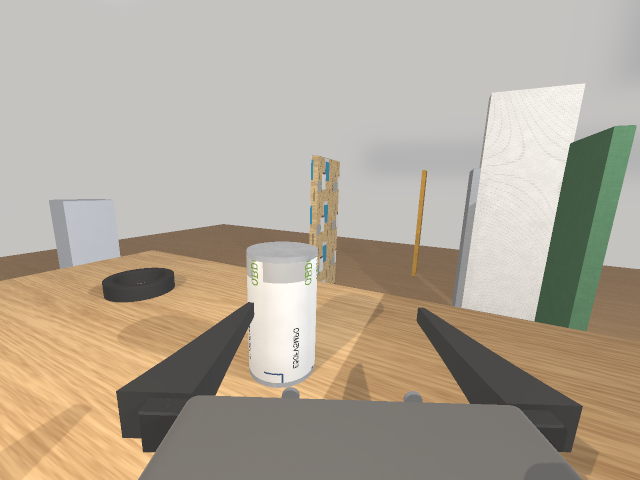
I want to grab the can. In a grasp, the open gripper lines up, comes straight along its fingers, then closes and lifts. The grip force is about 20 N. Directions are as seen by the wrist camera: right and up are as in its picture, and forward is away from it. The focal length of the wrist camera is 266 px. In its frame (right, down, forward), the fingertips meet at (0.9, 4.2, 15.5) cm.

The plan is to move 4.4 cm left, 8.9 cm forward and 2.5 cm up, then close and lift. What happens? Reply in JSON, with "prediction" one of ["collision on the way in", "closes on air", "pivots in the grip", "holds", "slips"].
{"prediction": "holds"}

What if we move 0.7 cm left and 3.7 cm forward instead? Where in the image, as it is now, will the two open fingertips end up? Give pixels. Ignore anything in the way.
(257, 295) and (388, 300)

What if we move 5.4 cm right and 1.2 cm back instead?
(348, 314) and (525, 320)

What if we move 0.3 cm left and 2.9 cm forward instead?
(260, 298) and (397, 302)

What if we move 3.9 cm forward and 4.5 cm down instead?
(267, 356) and (397, 360)

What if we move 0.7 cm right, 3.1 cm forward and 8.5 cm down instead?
(274, 418) and (410, 422)

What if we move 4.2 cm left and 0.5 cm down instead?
(181, 317) and (344, 322)

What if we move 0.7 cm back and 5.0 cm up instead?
(250, 222) and (422, 228)

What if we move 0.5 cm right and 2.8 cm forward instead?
(270, 298) and (409, 302)
